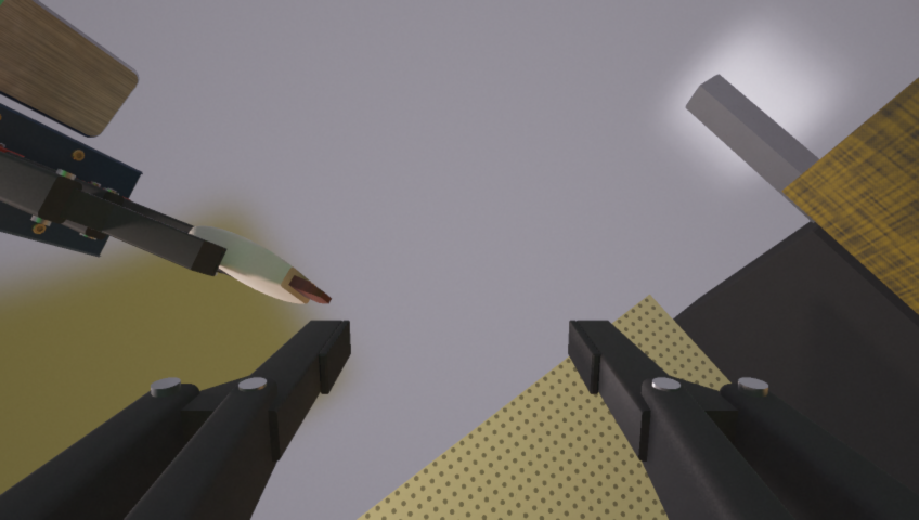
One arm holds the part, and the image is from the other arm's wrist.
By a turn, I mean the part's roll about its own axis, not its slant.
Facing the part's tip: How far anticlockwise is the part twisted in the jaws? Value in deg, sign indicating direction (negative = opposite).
-11
